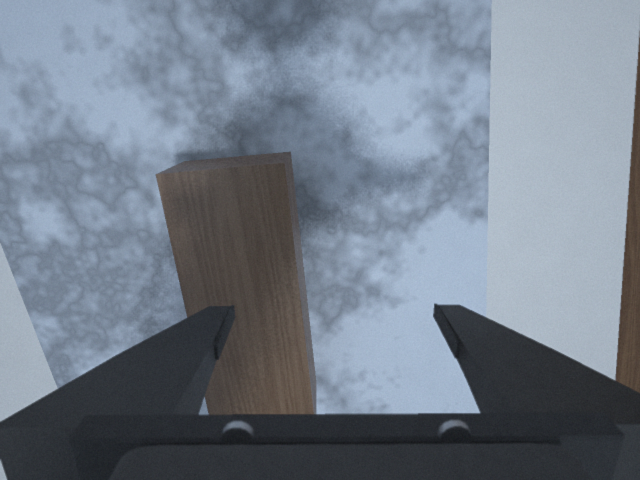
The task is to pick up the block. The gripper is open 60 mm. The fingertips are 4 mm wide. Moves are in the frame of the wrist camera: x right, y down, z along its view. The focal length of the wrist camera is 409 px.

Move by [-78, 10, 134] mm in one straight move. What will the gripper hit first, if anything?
The block

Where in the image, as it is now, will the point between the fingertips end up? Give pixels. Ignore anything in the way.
[202, 290]

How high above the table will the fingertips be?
-2 mm

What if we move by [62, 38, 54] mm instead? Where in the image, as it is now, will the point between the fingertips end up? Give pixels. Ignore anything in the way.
[472, 376]

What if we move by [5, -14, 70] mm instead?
[339, 256]

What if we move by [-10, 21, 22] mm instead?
[305, 359]

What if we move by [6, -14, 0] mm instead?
[355, 265]
